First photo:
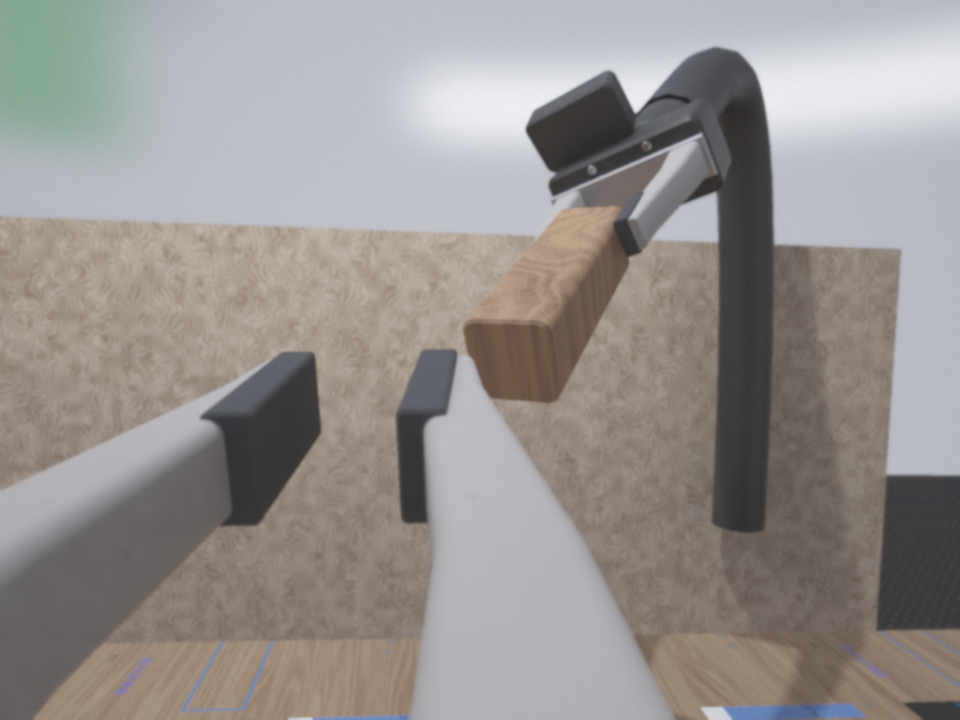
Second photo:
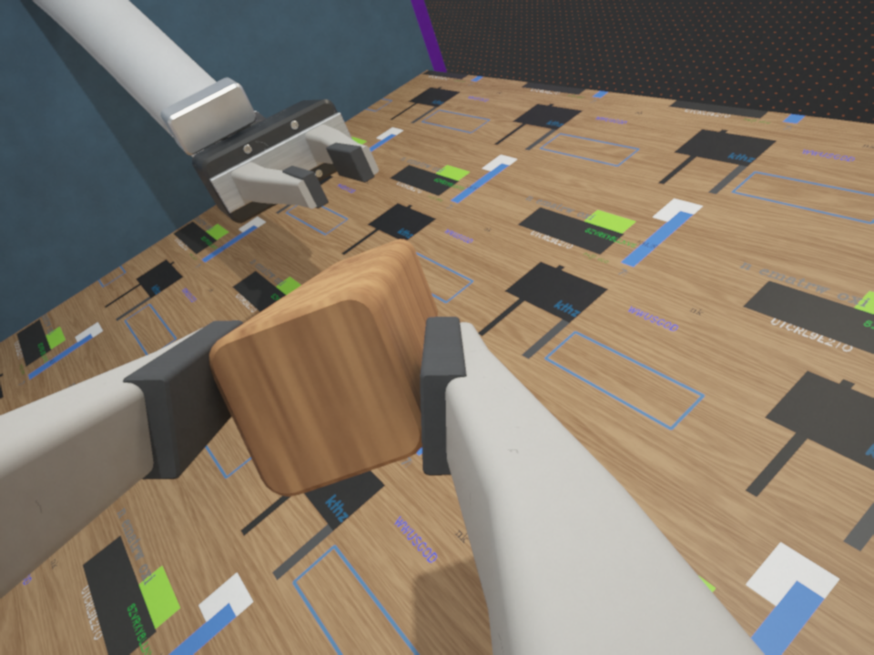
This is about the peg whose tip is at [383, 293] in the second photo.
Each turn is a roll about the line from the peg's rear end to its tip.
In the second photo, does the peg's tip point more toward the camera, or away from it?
Away

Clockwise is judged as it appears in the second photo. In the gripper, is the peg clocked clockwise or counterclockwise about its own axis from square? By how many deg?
19° counterclockwise

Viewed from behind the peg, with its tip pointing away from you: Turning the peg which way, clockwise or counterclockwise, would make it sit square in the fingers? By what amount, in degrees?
19° clockwise
